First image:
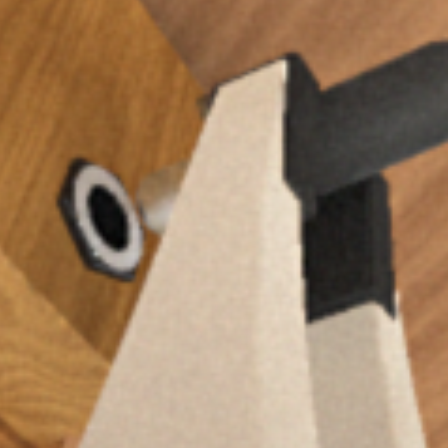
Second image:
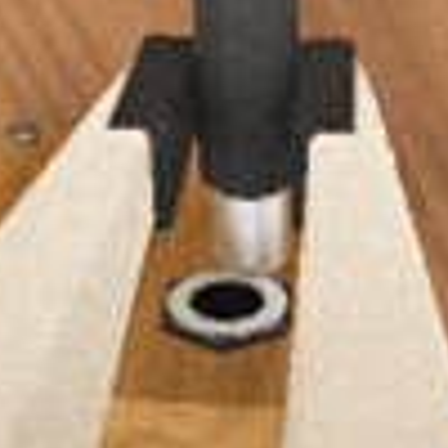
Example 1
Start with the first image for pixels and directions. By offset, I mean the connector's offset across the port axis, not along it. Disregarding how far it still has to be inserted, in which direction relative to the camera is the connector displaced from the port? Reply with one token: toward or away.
away
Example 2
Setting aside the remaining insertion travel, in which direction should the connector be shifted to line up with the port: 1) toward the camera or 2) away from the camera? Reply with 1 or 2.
1
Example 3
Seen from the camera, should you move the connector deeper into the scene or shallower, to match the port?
Shallower
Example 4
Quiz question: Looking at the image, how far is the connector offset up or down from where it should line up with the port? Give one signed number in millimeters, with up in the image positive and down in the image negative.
-1.1 mm
